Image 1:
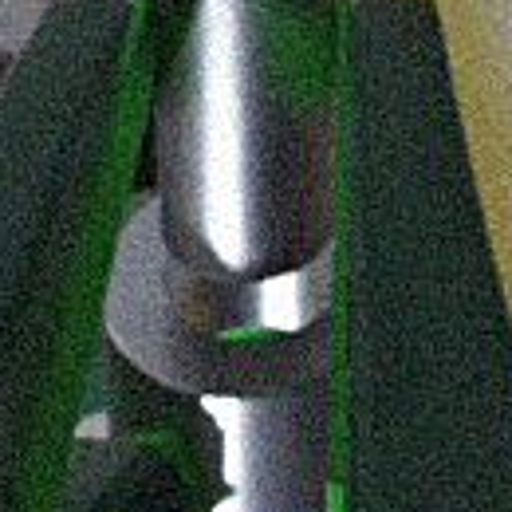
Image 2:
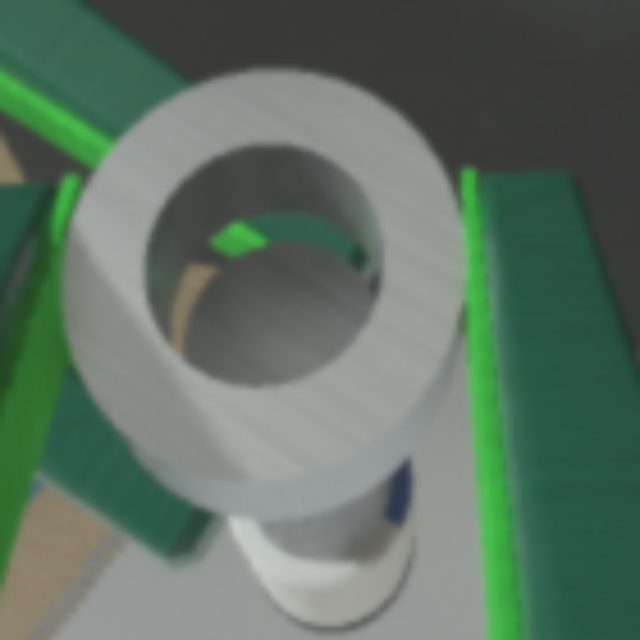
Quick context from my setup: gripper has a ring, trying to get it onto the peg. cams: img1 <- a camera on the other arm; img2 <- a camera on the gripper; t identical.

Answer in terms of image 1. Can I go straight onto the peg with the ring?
Yes. It's lined up and straight, so guide it straight on.

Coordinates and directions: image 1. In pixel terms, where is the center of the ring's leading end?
(254, 265)

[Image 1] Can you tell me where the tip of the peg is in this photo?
(249, 215)

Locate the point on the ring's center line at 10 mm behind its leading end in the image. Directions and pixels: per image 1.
(256, 372)

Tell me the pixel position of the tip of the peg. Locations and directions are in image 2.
(283, 341)

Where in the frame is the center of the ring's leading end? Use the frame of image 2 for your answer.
(279, 319)

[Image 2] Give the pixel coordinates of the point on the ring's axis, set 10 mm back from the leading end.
(267, 271)

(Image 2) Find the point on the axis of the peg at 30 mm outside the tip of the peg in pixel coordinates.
(241, 181)

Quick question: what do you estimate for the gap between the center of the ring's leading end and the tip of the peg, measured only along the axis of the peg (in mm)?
4.5

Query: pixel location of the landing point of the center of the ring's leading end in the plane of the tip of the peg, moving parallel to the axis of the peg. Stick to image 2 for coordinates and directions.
(284, 337)

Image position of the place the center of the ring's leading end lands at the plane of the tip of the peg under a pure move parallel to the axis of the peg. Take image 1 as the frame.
(252, 216)
